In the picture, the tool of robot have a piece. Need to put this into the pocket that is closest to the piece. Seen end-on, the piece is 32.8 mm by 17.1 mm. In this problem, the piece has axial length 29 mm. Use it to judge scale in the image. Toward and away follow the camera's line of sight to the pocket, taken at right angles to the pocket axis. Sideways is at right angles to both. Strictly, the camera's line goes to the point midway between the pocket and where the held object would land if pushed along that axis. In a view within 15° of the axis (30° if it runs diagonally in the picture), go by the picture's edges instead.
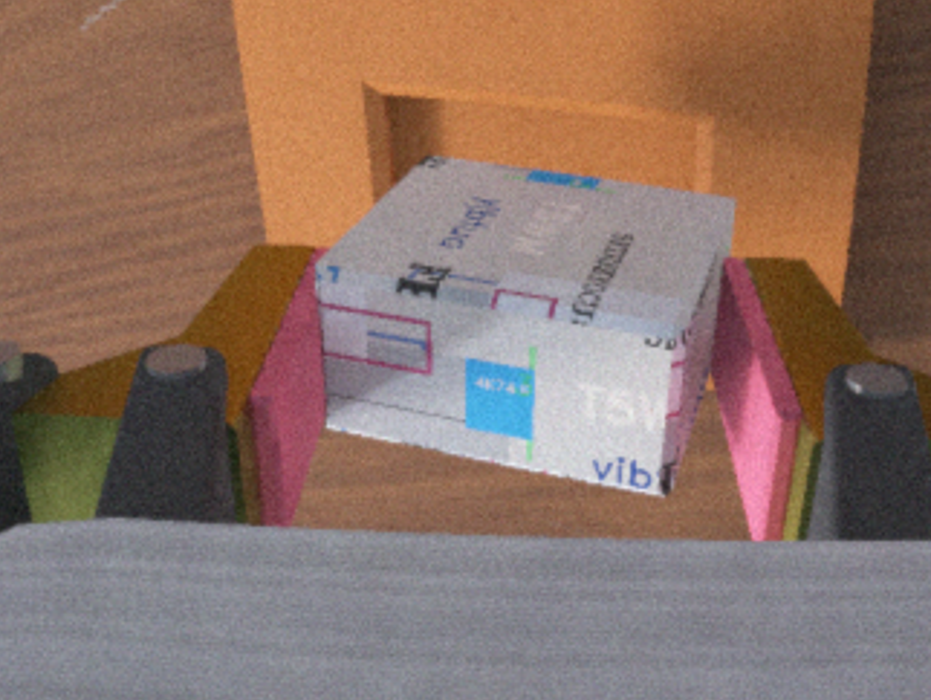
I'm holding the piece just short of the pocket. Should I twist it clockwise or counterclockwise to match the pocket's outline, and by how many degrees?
Counterclockwise, 2 degrees.
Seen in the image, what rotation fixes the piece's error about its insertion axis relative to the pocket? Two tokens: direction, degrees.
anticlockwise 2
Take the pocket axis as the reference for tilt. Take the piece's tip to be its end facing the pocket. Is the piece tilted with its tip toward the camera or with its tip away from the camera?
It's tilted 5° with its tip away from the camera.
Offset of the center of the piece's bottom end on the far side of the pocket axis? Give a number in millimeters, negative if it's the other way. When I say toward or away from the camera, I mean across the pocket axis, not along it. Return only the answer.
-5.2
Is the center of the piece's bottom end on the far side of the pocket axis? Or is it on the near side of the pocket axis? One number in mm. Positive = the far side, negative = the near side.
-5.2
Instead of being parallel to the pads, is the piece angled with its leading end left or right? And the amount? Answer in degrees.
16° right
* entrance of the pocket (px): [533, 197]
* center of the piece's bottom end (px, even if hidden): [576, 246]
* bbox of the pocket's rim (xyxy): [378, 97, 694, 298]
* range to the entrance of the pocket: 14.1 cm
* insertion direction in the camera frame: [0.32, -0.54, 0.78]
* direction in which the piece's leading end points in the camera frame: [0.31, -0.48, 0.82]
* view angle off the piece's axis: 29°
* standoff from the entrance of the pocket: 12.0 mm
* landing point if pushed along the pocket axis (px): [604, 195]
